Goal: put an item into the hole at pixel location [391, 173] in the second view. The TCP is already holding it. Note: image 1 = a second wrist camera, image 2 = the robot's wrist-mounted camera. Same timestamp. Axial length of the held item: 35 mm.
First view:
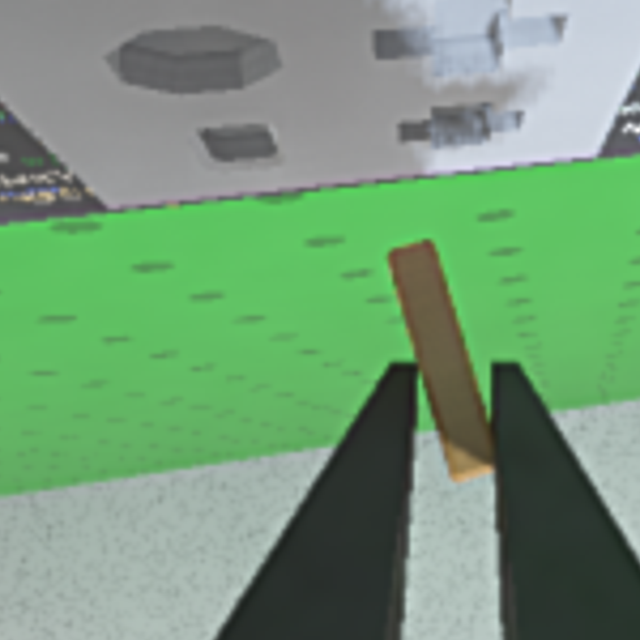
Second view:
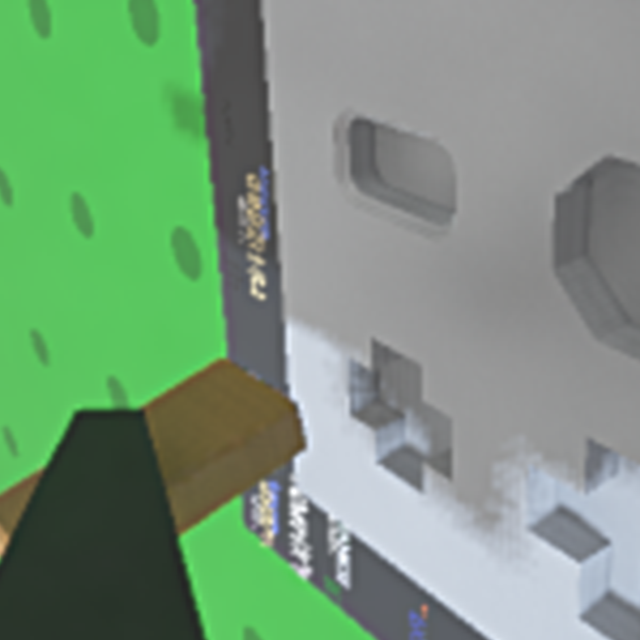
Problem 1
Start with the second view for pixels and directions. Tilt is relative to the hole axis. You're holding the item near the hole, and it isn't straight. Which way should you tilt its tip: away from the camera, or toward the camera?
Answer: away
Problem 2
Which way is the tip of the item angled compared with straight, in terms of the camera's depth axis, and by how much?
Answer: Toward the camera, 4.6°
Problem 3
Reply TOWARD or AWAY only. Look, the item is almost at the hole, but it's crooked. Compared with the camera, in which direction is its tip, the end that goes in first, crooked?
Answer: TOWARD
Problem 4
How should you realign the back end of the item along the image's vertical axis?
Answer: Tilt it up
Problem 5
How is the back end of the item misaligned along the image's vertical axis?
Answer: Tilted down
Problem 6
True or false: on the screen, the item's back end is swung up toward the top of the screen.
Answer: False
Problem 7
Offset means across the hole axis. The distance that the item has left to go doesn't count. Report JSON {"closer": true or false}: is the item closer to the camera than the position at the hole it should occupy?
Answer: {"closer": false}
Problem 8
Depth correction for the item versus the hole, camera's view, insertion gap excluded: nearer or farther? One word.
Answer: nearer
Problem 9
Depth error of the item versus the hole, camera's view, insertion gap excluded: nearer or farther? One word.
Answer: farther
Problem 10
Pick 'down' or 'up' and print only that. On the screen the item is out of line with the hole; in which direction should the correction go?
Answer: up
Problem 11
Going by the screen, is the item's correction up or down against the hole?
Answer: The correction is up on the screen.
